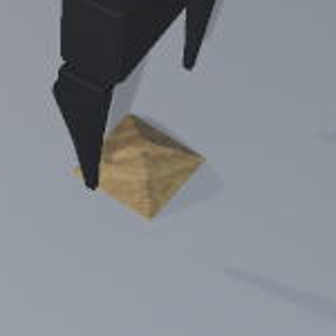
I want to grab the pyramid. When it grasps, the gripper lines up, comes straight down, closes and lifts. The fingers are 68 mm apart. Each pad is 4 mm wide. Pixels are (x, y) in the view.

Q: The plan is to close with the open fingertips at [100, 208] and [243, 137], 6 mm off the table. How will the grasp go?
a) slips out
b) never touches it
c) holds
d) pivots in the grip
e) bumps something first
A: a
